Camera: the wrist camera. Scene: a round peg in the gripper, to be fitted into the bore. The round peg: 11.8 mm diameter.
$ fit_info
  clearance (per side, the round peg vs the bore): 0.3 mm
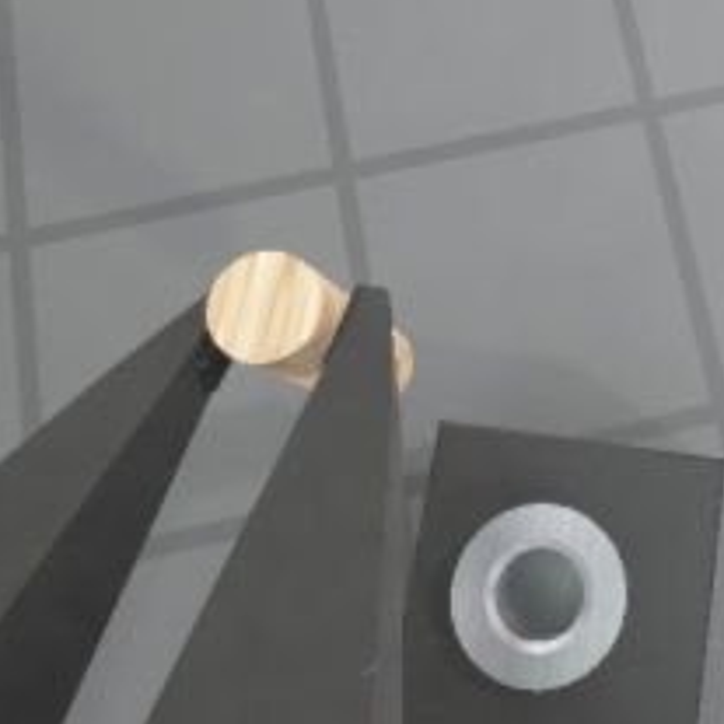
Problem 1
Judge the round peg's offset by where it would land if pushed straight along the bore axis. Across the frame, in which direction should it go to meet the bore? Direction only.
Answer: right
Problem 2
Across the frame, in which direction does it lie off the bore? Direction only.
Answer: left
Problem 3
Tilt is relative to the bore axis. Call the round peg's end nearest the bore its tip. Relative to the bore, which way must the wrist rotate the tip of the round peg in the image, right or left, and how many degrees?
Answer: Left, 3 degrees
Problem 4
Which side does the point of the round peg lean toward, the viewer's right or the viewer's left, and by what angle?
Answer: The viewer's right, 3°
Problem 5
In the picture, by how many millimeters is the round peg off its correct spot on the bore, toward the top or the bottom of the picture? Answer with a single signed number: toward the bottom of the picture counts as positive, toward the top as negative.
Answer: -30.5 mm
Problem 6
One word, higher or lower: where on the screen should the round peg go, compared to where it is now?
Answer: lower
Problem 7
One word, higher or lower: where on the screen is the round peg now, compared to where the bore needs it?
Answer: higher
